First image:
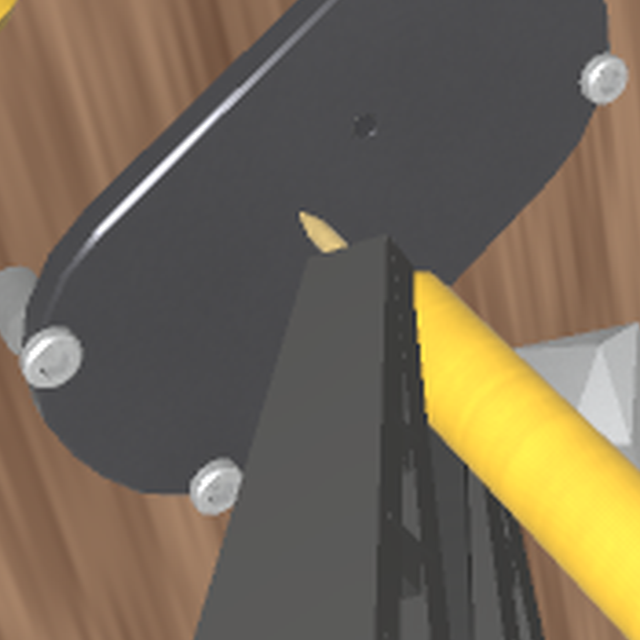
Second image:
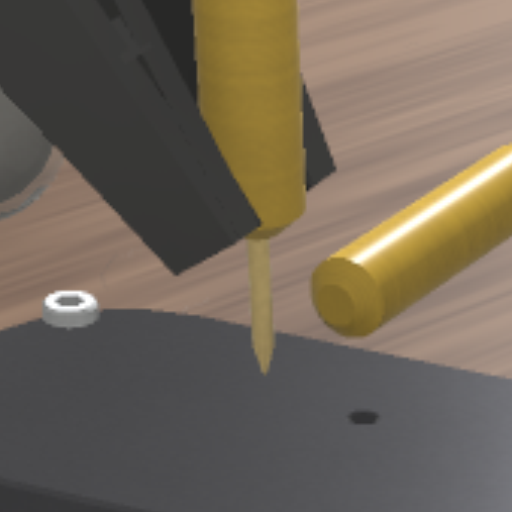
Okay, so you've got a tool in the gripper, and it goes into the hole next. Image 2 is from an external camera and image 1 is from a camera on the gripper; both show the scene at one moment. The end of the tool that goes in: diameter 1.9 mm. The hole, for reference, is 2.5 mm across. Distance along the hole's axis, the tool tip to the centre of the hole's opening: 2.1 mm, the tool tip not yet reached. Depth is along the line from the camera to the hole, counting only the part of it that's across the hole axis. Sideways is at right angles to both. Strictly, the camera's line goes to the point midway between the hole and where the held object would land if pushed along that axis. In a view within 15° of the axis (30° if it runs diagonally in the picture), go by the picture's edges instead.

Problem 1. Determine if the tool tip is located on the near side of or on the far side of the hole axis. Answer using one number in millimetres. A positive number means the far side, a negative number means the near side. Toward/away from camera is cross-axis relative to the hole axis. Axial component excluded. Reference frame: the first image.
-0.7
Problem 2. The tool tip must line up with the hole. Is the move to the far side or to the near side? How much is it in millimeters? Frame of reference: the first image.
0.7 mm to the far side
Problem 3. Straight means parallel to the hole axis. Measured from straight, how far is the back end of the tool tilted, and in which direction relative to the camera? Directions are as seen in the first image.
4°, away from the camera
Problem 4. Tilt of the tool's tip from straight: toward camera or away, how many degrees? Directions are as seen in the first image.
Toward, 4°
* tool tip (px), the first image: [300, 212]
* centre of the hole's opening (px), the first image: [364, 126]
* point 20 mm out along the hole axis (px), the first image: [491, 238]
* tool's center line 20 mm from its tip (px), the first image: [432, 347]
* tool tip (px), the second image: [265, 373]
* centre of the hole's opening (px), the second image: [363, 417]
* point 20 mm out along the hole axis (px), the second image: [363, 199]
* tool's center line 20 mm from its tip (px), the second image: [253, 162]
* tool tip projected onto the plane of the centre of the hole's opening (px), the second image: [265, 395]
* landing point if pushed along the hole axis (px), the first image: [289, 201]
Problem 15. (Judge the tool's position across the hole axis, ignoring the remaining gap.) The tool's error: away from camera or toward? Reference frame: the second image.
Away from the camera.
